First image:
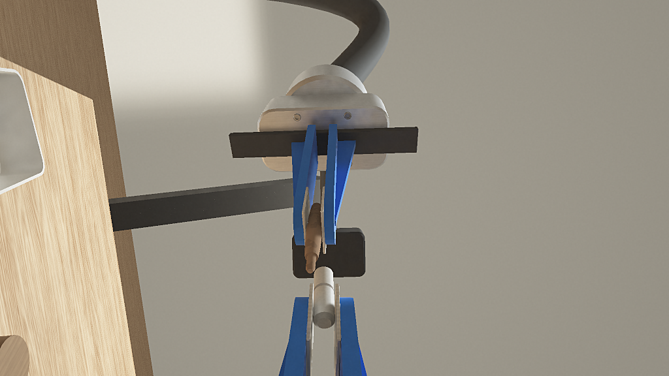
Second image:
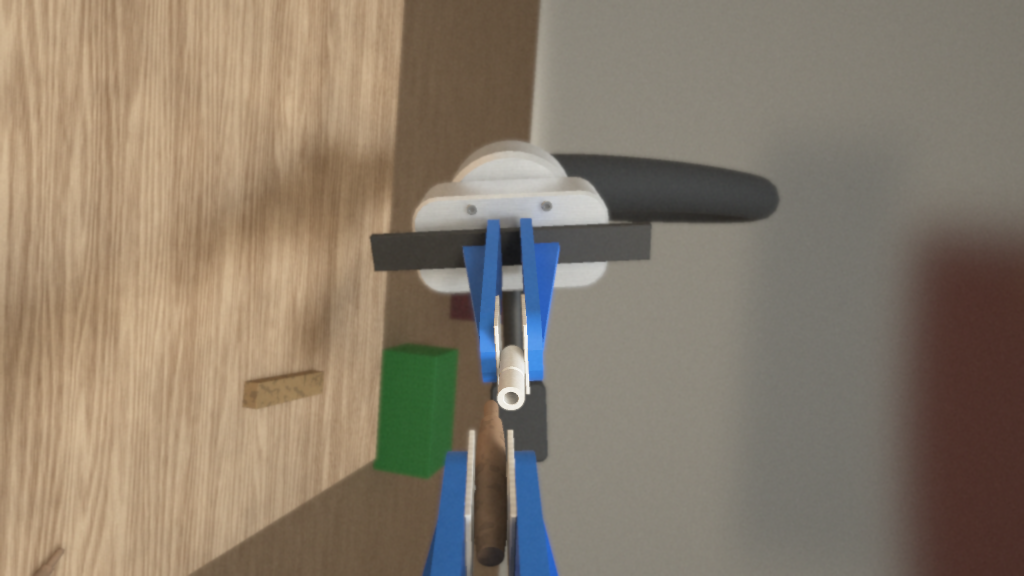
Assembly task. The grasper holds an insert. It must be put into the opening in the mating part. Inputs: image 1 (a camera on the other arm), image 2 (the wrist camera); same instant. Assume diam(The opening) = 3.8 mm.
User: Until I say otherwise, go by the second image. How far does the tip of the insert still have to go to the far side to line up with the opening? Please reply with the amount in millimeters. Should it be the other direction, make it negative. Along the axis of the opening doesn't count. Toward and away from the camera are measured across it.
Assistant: -0.5

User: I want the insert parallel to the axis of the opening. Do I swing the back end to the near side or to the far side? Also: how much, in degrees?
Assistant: 3 deg to the near side

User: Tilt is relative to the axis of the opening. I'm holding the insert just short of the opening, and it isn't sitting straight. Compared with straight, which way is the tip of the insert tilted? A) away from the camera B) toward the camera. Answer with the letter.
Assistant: B

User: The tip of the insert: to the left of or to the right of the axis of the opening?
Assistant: Left

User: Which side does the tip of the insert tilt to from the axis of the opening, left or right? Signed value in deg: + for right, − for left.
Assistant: -3

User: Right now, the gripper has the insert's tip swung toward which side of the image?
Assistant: Left
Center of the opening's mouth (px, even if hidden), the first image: (323, 274)
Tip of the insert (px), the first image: (310, 271)
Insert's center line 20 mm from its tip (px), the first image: (313, 239)
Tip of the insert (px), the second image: (491, 403)
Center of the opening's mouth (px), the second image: (510, 398)
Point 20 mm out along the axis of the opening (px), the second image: (509, 447)
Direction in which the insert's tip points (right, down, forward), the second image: [-0.03, -0.42, 0.91]
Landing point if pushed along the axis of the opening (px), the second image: (491, 398)
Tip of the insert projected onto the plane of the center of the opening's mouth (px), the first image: (310, 274)
